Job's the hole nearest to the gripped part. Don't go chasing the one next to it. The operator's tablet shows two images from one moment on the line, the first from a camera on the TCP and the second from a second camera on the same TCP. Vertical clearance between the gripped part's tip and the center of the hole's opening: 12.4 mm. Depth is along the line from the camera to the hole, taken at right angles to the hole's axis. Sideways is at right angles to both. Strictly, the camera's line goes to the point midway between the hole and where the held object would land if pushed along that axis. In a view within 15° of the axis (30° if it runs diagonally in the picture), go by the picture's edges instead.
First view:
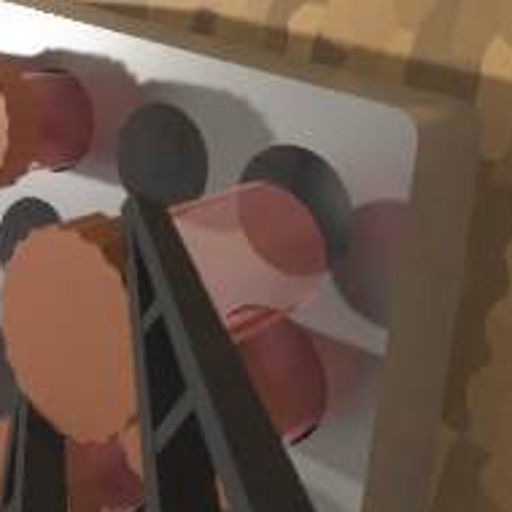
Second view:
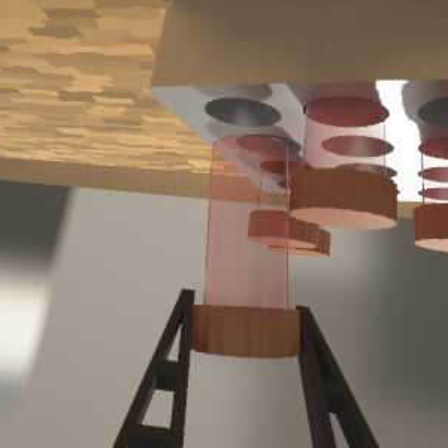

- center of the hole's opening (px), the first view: (292, 209)
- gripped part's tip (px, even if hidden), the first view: (271, 244)
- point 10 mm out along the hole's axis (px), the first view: (270, 215)
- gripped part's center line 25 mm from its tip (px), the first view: (201, 274)
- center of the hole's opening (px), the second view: (242, 113)
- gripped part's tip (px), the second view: (249, 144)
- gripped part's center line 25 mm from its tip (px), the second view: (247, 220)
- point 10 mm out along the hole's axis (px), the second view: (239, 140)
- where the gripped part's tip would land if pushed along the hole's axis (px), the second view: (253, 110)
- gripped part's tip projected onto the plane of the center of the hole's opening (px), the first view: (298, 235)

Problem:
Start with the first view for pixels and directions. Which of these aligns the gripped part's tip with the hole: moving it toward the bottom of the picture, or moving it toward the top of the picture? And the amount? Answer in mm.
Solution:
5.3 mm up

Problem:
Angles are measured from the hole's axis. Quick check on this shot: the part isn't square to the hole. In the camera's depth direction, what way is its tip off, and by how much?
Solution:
Toward the camera, 4°

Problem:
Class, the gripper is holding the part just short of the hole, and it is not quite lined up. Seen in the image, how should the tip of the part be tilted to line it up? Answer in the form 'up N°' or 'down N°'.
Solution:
down 3°

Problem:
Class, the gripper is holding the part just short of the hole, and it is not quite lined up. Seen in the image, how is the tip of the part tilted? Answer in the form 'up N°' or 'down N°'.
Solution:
up 3°

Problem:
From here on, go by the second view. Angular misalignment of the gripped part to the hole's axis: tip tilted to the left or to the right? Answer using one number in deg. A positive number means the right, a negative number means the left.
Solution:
-5

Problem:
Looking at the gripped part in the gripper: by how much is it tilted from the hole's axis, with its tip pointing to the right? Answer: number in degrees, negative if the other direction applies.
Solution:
-5
